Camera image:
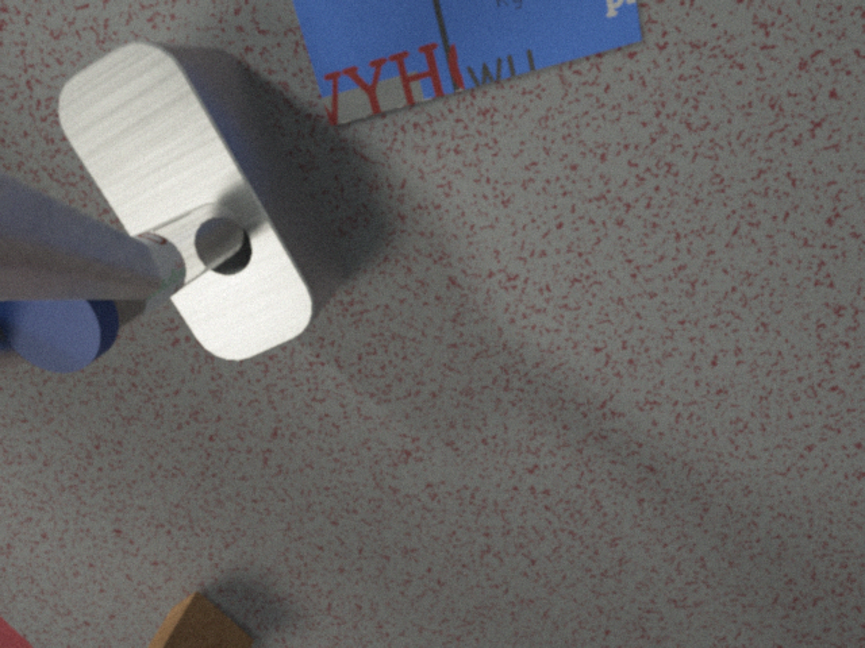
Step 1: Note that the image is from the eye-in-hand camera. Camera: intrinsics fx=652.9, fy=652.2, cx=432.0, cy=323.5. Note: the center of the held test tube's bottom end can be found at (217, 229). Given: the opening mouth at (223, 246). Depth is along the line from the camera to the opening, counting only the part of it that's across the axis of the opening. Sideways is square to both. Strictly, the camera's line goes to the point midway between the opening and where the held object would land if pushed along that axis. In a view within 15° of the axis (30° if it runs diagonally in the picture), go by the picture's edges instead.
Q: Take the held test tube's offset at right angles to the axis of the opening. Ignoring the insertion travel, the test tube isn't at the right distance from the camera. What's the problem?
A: It's too close to the camera.
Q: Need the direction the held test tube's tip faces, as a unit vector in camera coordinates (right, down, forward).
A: [0.12, -0.37, 0.92]
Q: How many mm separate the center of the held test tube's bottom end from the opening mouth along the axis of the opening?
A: 5.5 mm
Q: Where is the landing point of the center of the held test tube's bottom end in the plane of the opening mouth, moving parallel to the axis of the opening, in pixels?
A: (226, 224)
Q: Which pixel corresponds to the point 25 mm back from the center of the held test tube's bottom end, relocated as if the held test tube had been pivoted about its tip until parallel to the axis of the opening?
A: (166, 258)
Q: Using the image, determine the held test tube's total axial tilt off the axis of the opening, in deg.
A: 0
